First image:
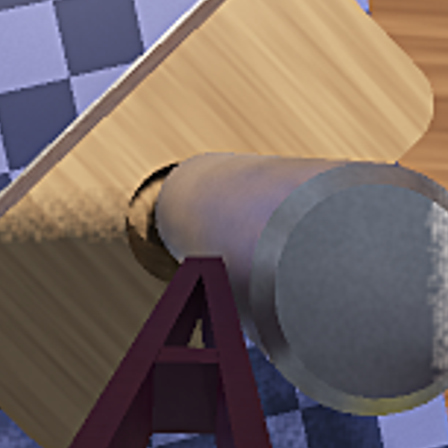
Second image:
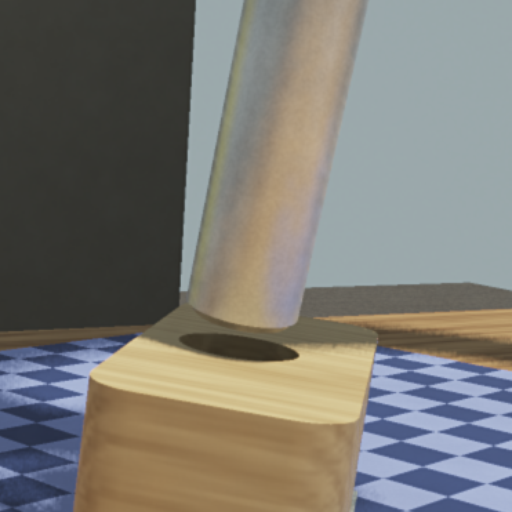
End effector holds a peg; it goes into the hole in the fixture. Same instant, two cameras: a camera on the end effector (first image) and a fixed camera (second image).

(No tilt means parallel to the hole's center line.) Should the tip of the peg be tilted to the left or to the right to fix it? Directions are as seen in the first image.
The tip should be tilted to the right.
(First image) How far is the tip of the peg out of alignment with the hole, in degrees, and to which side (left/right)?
2 degrees, left
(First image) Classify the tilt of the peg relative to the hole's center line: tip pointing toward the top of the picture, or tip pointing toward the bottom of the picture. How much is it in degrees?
8° down
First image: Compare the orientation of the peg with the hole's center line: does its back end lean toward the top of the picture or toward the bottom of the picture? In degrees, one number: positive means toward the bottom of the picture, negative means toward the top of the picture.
-8
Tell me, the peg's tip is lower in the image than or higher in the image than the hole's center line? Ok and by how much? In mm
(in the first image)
4.2 mm higher
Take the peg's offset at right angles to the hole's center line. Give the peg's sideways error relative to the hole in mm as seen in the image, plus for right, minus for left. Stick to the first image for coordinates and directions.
+4.2 mm
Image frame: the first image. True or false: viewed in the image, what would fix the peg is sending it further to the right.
False
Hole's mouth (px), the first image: [189, 224]
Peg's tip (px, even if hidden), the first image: [213, 211]
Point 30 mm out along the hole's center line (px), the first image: [203, 260]
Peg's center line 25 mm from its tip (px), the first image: [232, 220]
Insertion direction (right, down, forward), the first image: [-0.04, -0.04, 1.00]
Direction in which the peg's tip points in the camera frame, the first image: [-0.07, 0.10, 0.99]
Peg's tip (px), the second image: [240, 316]
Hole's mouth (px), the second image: [238, 346]
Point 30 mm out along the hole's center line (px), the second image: [258, 209]
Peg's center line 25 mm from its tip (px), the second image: [263, 202]
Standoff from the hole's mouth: 7.5 mm
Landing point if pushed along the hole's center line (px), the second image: [235, 351]
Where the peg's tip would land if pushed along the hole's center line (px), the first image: [209, 204]
